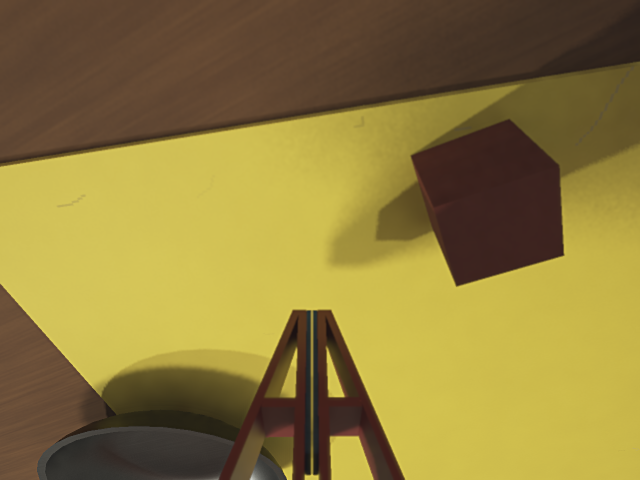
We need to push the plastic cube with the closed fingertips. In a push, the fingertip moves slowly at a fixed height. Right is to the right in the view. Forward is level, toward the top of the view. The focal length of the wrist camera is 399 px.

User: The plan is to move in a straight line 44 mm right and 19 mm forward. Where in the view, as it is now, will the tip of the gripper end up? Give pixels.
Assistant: [491, 267]

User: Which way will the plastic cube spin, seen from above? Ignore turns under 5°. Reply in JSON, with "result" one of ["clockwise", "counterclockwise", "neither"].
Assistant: {"result": "counterclockwise"}
